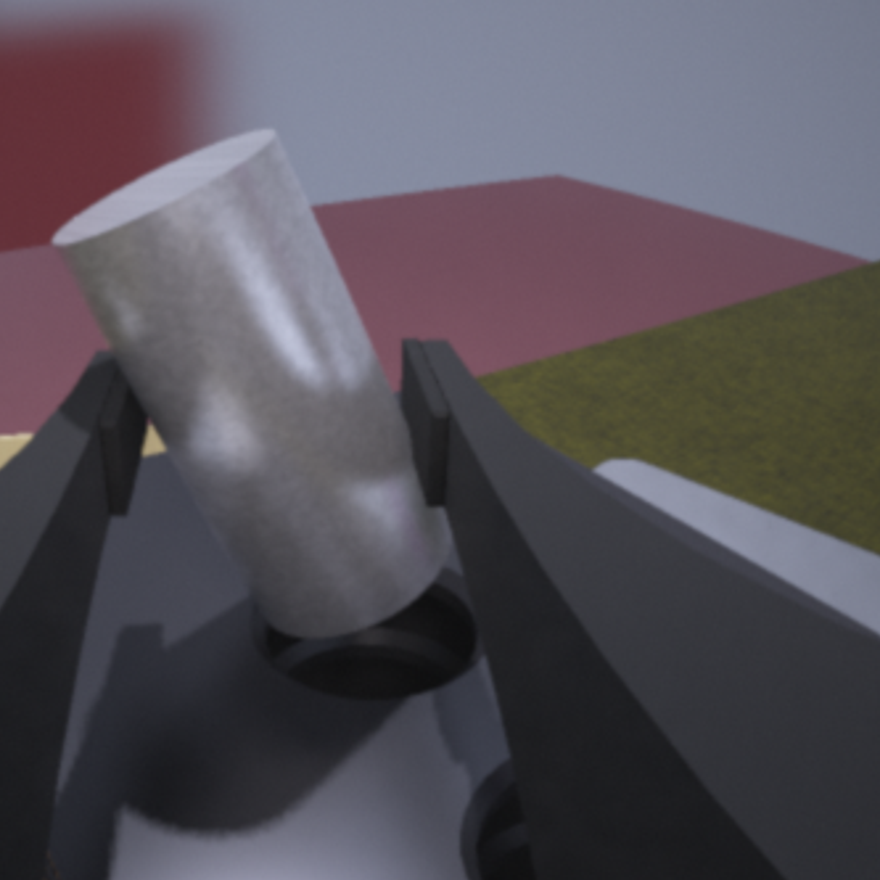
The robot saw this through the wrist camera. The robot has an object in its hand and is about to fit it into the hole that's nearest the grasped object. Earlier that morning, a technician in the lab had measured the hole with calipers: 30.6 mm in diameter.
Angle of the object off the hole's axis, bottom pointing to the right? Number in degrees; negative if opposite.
23

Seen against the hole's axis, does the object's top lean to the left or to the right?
Left

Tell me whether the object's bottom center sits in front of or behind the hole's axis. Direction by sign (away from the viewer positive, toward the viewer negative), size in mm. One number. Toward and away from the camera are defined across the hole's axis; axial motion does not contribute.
3.1

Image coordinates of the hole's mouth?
(372, 618)

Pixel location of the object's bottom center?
(353, 563)

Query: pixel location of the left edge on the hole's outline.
(264, 615)

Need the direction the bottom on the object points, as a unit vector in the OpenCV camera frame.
[0.41, 0.85, 0.32]

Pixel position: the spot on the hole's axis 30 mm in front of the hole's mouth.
(377, 430)

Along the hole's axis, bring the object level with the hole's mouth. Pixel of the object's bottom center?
(352, 604)

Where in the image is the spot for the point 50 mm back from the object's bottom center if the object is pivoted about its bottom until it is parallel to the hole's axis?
(355, 211)
